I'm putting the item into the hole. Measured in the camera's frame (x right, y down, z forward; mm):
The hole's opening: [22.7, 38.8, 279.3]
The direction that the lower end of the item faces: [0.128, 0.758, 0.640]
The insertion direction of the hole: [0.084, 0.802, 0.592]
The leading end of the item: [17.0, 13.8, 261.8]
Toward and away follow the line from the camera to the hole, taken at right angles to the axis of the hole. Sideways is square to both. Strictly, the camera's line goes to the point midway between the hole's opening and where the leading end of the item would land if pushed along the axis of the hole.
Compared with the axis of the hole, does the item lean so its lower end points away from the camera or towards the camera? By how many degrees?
away, 3.8°
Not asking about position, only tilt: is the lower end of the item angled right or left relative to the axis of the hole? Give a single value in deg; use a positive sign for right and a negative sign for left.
2.5
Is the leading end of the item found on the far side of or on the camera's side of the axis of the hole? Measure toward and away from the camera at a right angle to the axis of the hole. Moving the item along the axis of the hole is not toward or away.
far side
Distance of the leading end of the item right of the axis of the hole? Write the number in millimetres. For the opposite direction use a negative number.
-3.1
